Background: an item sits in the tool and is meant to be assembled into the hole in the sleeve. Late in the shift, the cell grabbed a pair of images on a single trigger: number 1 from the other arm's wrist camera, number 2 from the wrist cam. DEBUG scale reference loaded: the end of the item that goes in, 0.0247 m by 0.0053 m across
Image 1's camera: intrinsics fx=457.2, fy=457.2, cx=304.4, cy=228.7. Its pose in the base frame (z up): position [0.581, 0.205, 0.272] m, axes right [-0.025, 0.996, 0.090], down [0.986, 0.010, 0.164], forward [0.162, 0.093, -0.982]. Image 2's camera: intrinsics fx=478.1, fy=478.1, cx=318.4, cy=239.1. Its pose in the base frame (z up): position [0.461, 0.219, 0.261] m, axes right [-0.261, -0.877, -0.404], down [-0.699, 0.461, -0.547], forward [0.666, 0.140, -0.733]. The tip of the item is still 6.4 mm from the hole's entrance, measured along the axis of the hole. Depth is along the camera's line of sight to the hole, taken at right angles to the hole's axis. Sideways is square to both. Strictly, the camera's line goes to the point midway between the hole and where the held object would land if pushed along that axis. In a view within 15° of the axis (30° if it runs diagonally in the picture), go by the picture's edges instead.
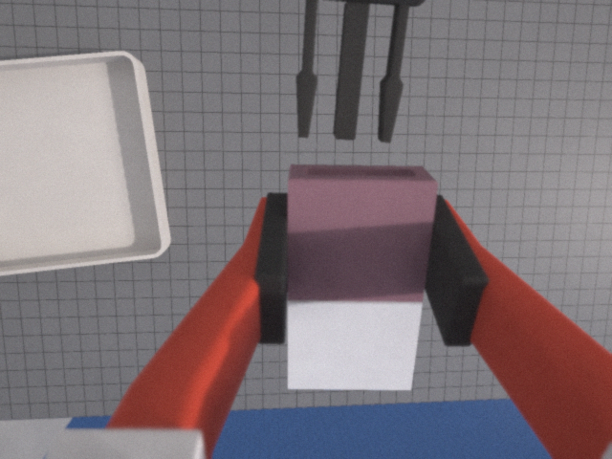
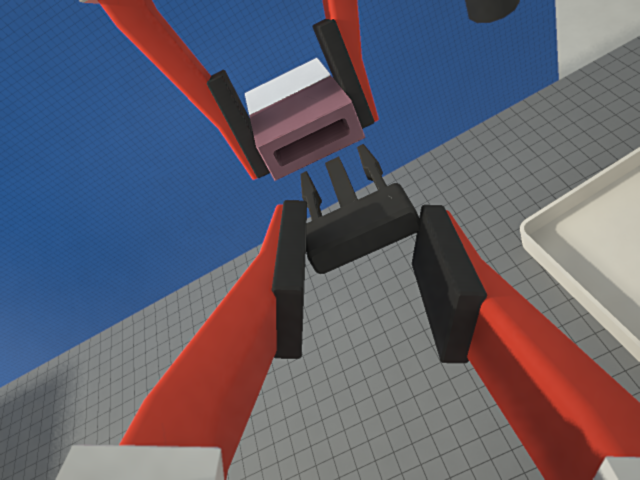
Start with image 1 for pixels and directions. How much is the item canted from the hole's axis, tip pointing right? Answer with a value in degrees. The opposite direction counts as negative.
-2.9

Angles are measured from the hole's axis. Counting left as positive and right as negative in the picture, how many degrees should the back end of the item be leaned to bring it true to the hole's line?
2.9°

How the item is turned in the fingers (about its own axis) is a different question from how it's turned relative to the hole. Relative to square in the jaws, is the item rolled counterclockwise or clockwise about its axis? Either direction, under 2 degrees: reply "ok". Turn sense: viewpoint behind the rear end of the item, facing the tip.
Counterclockwise

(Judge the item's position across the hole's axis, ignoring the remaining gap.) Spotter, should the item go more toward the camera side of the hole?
Yes

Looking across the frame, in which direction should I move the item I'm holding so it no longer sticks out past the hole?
To the right.

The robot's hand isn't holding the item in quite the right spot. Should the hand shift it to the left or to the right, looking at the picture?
It should shift it to the right.
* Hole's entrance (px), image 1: [359, 172]
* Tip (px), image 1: [343, 138]
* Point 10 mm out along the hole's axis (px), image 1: [362, 128]
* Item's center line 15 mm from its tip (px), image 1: [350, 72]
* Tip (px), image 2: [334, 165]
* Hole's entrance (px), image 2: [312, 142]
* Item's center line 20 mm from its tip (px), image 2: [346, 196]
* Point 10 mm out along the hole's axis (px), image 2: [317, 155]
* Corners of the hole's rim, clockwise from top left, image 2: [272, 152], [344, 116], [351, 133], [280, 167]
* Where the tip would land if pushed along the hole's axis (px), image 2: [330, 157]
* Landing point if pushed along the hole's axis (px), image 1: [342, 163]

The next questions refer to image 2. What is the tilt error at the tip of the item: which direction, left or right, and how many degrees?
Right, 2.9°

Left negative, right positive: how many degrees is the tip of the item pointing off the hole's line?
2.9°
